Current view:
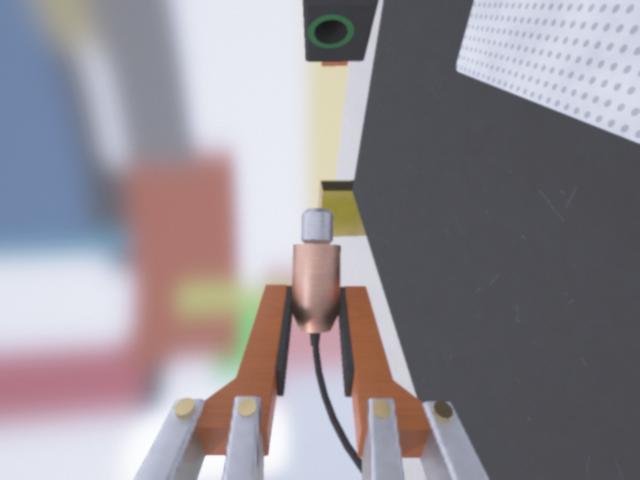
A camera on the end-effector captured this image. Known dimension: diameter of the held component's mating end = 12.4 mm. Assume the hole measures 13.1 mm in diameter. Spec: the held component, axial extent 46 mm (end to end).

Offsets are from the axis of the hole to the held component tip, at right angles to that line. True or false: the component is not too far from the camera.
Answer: False
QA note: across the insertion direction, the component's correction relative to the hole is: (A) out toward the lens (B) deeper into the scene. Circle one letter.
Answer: A
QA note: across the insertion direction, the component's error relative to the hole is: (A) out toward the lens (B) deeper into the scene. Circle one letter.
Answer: B
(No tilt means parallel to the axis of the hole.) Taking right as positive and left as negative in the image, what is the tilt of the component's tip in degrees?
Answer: 3°
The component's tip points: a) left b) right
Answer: b
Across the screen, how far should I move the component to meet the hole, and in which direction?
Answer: 7 mm to the right
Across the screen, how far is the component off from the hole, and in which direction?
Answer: 7 mm to the left
